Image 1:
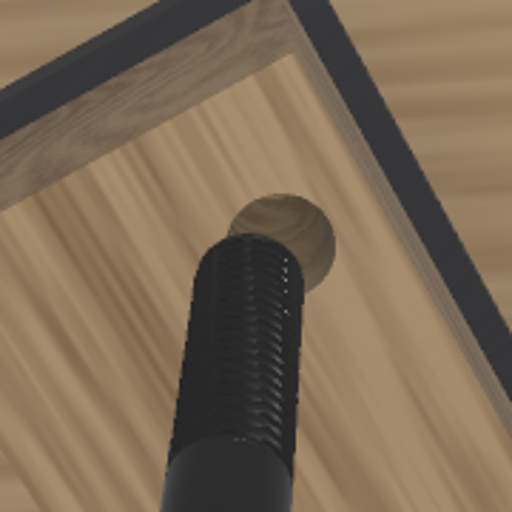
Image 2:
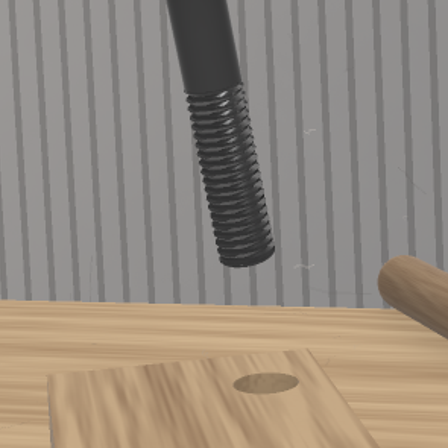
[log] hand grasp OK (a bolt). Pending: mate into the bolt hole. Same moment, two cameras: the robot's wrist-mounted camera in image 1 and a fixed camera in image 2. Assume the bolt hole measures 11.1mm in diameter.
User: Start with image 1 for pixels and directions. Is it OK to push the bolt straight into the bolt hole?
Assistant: No. Tilt the bolt's tail end 5° right and 12° closer to the camera, pivoting on its tip. Move the bolt 3 mm right and 4 mm farther from the camera. Then guide it straight in.
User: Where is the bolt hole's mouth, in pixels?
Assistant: (280, 246)
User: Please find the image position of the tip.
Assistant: (249, 278)
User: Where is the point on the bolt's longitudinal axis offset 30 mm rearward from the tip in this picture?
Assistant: (229, 481)
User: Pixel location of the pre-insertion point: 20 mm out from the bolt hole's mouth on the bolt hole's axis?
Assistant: (289, 313)
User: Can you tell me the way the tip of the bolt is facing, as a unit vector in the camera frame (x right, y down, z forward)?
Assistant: [0.07, -0.48, 0.88]
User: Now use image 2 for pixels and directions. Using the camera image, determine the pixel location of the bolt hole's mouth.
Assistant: (265, 383)
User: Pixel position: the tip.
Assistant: (247, 255)
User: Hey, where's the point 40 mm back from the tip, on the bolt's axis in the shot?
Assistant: (202, 31)
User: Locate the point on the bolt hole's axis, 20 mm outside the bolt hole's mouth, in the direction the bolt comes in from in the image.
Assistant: (260, 266)
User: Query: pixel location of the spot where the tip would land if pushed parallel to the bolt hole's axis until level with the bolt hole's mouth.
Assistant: (252, 375)
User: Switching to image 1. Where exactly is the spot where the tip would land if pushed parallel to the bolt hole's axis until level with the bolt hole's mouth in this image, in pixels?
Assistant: (245, 213)
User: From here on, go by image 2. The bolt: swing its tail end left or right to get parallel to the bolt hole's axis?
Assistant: Right
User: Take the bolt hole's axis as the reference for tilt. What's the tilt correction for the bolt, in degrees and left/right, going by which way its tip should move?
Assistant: 8° left
